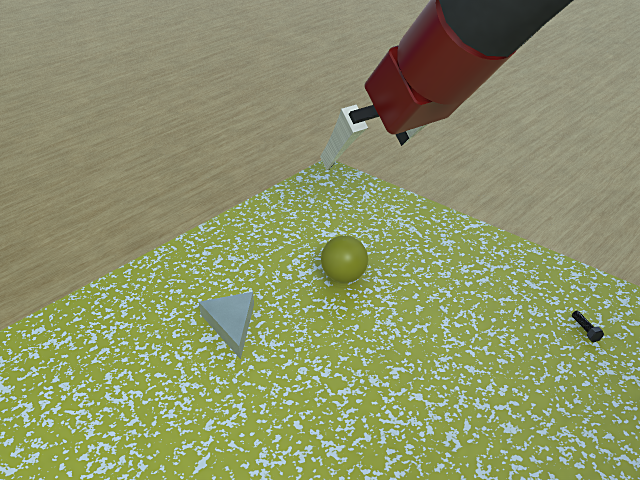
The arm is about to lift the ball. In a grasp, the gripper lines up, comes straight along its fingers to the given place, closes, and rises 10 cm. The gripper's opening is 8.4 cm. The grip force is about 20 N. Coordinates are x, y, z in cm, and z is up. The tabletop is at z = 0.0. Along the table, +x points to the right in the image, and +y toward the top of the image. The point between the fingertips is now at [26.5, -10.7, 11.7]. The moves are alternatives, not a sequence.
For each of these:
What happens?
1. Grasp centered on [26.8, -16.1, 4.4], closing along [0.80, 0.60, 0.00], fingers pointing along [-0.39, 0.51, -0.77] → The fingers miss it, and close on air.
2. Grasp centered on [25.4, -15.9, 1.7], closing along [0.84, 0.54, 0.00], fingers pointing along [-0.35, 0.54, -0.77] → It's held firmly, and lifts cleanly.
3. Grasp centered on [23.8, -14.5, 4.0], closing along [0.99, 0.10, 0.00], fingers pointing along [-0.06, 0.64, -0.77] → It slips out of the fingers as they lift.
